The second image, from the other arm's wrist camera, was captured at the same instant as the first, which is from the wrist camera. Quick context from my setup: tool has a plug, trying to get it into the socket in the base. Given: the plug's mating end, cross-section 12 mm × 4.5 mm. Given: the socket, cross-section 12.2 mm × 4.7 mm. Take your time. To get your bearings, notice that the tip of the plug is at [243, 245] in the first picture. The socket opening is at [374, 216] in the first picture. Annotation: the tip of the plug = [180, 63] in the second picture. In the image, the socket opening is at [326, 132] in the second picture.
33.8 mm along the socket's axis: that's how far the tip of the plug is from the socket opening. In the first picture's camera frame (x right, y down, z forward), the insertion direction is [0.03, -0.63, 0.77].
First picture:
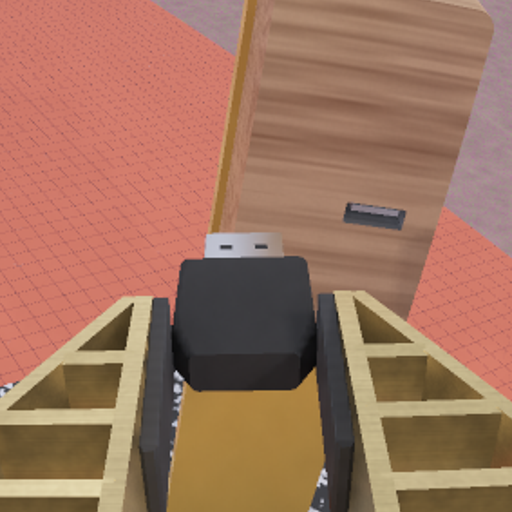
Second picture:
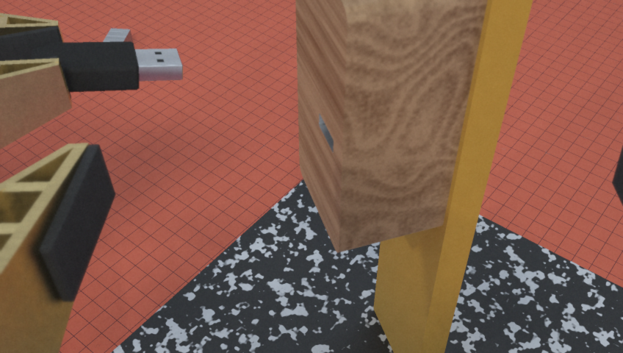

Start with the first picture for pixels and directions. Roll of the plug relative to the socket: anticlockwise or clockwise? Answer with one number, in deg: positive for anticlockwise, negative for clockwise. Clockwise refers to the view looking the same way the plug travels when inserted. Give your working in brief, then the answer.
Across its tip, its midline runs from [206, 246] to [281, 244]
Matched to the socket, that would run from [206, 240] to [281, 250]
So it's rolled about 10° anticlockwise
=> 10
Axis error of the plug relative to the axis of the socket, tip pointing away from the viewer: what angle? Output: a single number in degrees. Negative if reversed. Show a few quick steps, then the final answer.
If it were straight, the plug would be seen about 33° from end-on
It's seen about 24° from end-on
Its rear end leans 33 - 24 = 9° toward the viewer, so its tip points away from the viewer
=> 9
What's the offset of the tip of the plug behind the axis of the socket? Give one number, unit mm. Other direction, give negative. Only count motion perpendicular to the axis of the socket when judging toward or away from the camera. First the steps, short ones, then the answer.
The first picture: tip at [243, 245], socket at [374, 216]
The second picture: tip at [180, 63], socket at [326, 132]
Let g be the gap along the axis, d the offset away from the first picture's camera, and s the offset to the right in the first picture
s ≈ -23.5 mm
In the first picture it looks -0.6 mm out along the axis: 0.54 g + 0.84 d + 0.1 s = -0.6
In the second picture it looks 36.1 mm out along the axis: 0.97 g + 0.1 d - 0.23 s = 36.1
Solving: g = 33.7 mm, d = -19.6 mm
=> -19.6
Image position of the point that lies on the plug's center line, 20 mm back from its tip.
[244, 303]
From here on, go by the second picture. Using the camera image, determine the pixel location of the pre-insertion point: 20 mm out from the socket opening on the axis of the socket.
[255, 147]
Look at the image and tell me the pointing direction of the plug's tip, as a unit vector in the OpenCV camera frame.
[0.95, -0.07, 0.30]
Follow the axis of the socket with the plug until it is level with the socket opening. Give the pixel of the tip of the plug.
[294, 42]
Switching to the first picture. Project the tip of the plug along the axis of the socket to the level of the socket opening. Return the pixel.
[240, 147]
